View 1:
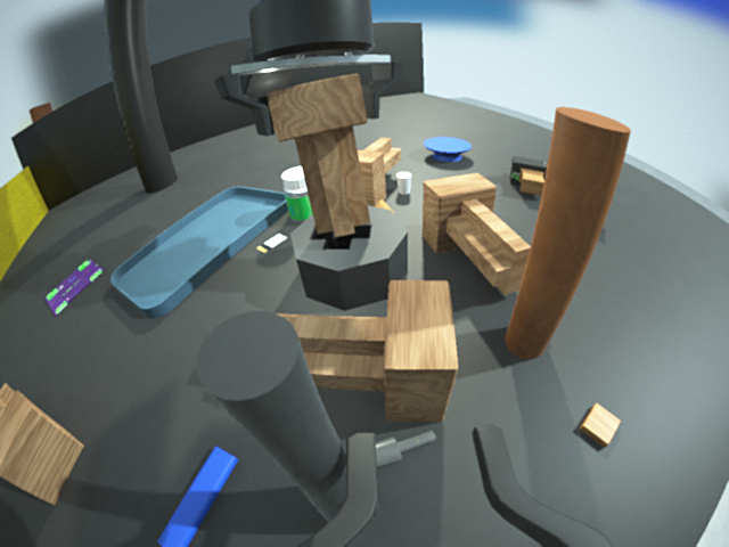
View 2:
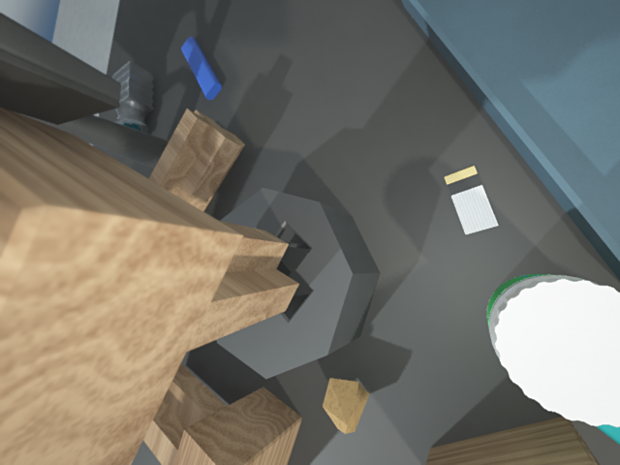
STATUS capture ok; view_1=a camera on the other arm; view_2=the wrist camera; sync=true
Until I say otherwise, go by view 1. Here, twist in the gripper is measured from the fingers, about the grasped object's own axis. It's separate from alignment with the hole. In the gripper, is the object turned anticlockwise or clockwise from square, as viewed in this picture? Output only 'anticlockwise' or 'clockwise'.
clockwise

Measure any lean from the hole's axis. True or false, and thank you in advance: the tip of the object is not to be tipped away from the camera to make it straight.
False

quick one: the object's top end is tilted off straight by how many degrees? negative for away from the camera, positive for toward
-11°

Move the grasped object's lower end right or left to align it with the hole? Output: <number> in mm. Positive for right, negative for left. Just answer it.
-2.8

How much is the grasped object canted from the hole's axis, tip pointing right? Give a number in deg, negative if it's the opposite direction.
4

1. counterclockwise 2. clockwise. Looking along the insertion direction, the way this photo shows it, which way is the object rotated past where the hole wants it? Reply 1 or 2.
1

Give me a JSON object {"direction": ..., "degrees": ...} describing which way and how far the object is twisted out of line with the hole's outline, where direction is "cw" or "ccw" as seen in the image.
{"direction": "ccw", "degrees": 13}

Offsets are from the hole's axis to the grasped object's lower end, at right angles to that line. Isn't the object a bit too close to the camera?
Yes

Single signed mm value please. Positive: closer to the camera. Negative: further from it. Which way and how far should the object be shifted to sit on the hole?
-1.6
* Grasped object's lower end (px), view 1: (343, 225)
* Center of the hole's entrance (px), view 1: (340, 231)
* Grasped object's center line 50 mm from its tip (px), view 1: (330, 161)
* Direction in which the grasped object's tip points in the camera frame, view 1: [0.17, 0.85, 0.49]
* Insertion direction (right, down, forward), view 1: [0.08, 0.76, 0.65]
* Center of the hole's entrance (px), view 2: (270, 271)
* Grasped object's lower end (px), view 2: (257, 275)
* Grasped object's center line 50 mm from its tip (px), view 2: (176, 282)
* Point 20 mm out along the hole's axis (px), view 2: (241, 271)
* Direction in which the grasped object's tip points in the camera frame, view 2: [0.33, 0.10, 0.94]
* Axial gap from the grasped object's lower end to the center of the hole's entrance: 6.4 mm
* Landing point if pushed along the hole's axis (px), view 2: (266, 274)
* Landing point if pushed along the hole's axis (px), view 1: (344, 232)

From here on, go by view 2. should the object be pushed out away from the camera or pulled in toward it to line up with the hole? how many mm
pulled in toward the camera, 2.8 mm

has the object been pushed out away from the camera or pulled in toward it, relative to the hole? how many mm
pushed out away from the camera, 2.8 mm
